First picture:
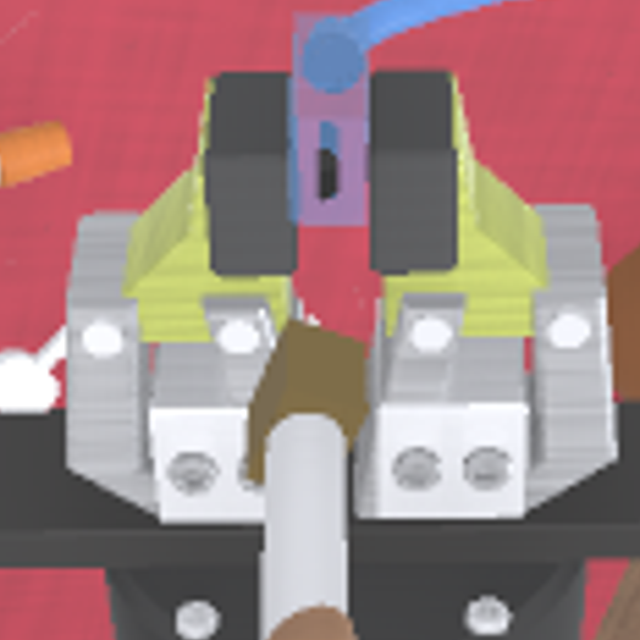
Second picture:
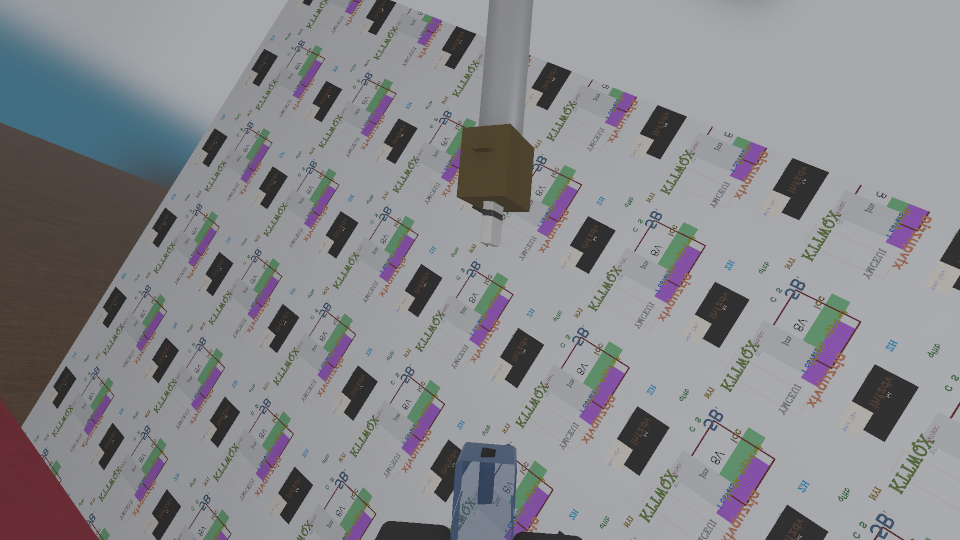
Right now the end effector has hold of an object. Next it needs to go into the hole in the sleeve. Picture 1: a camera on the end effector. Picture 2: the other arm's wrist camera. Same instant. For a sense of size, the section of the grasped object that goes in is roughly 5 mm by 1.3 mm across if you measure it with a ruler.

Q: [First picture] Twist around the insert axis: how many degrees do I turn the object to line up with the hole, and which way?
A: 21°, counterclockwise
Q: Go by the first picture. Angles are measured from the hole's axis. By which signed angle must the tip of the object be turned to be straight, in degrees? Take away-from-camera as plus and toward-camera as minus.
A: +2°
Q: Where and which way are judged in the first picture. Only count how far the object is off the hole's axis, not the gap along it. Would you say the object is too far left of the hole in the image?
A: Yes
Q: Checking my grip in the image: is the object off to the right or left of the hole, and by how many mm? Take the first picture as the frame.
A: Left, 1.5 mm
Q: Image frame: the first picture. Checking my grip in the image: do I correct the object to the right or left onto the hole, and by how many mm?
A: Right, 1.5 mm
